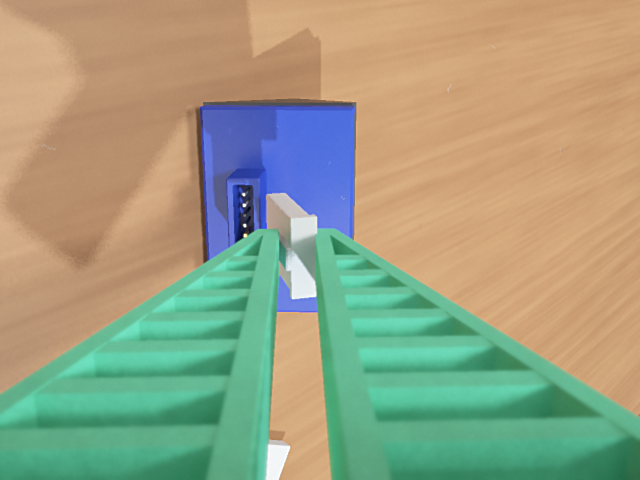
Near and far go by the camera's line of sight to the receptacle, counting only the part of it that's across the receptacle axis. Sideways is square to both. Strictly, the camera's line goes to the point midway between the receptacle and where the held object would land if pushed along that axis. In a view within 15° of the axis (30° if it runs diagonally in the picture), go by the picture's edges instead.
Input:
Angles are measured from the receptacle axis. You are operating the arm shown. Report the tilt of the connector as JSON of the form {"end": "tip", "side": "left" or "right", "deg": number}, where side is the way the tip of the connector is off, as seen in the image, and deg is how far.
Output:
{"end": "tip", "side": "left", "deg": 17}
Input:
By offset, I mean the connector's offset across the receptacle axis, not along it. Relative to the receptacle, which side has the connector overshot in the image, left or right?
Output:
Right
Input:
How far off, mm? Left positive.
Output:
-9.1 mm
